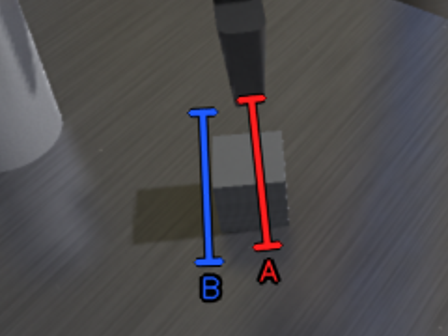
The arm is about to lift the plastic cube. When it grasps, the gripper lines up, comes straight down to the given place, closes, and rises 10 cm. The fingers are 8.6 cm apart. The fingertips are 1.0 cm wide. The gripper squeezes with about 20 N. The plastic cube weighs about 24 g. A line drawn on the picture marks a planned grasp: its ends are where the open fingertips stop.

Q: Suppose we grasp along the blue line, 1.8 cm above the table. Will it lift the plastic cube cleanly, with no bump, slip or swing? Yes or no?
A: No
